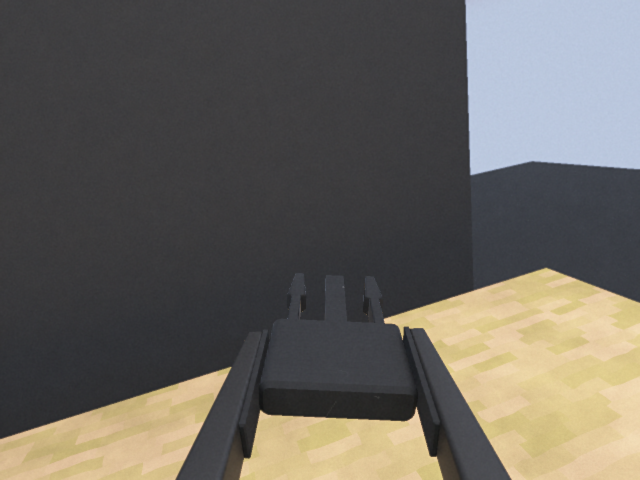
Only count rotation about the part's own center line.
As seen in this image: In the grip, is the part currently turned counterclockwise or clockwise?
Clockwise
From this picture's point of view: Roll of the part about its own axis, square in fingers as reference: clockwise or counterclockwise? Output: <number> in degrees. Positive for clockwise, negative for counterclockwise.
+5
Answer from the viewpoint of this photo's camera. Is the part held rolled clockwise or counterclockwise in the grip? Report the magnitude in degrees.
Clockwise, 5°
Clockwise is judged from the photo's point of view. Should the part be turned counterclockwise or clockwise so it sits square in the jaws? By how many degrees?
Counterclockwise, 5°
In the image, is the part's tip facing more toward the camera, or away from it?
Away
